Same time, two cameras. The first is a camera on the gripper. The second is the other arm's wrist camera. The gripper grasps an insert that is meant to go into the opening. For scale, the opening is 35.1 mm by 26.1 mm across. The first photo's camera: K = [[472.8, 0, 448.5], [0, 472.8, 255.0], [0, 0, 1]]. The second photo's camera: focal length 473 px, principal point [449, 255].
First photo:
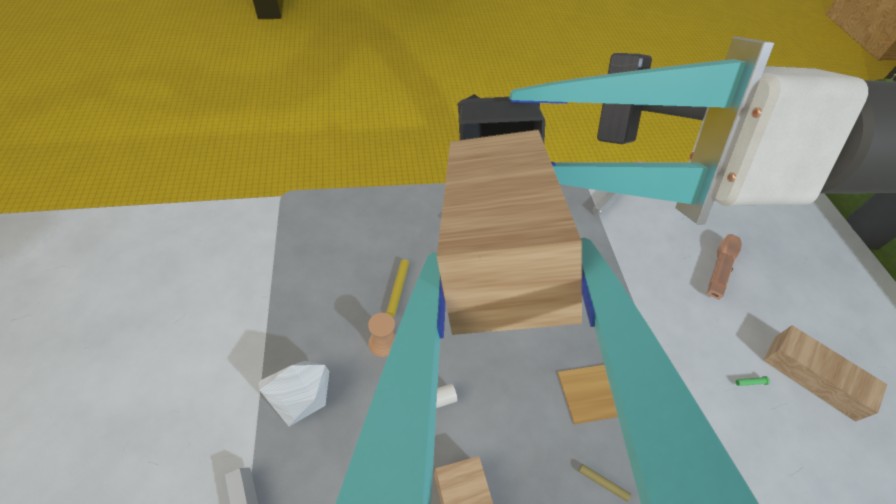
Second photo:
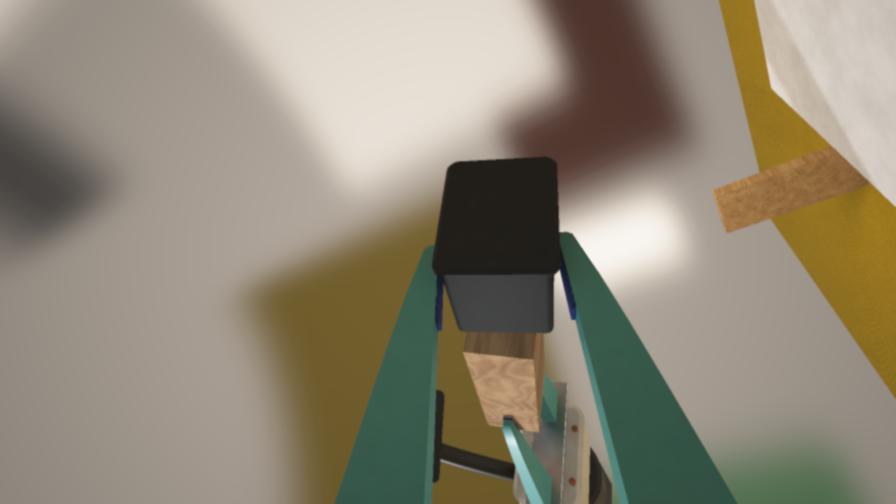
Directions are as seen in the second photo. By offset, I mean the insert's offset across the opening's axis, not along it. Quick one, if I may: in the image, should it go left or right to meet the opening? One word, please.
right
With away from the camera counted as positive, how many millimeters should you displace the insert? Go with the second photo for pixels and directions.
-4.1 mm
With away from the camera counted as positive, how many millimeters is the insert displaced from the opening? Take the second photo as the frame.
4.1 mm
